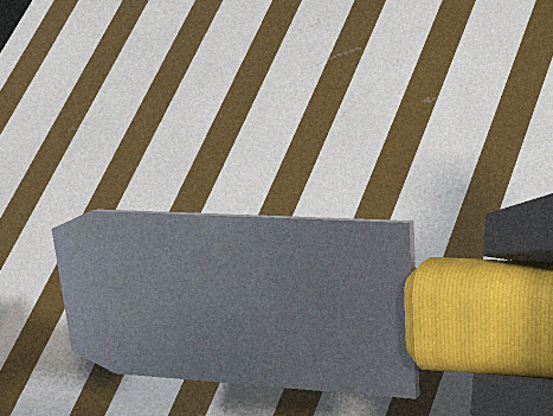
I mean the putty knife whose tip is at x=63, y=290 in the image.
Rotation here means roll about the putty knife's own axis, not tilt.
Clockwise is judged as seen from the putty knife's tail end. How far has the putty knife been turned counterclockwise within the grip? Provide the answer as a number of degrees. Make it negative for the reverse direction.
17
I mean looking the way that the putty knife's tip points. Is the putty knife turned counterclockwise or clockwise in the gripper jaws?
Counterclockwise
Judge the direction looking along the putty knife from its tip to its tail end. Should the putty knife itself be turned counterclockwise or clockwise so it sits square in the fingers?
Counterclockwise
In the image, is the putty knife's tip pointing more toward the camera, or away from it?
Away
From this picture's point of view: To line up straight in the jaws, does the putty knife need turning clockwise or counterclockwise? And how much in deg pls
Clockwise, 17°
